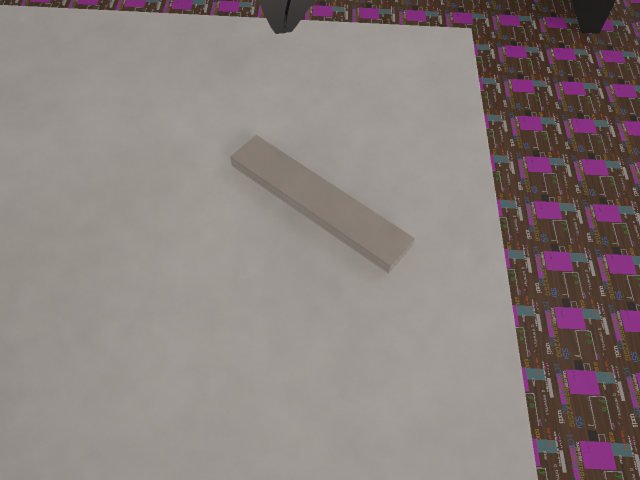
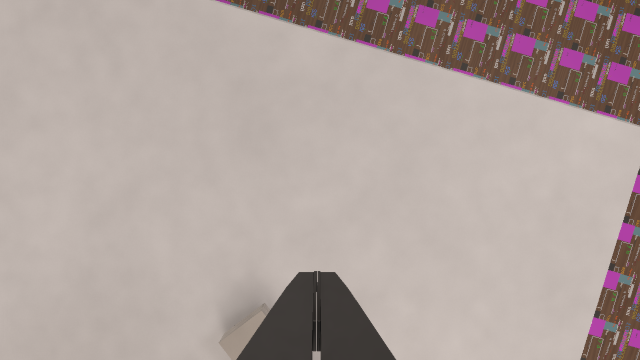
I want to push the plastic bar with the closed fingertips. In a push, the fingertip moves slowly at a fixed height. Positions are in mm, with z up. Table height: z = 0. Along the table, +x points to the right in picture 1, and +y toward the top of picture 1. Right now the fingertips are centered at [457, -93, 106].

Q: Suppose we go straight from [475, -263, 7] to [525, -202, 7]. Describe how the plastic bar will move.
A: It slides, and turns counterclockwise by about 35° (seen from above).
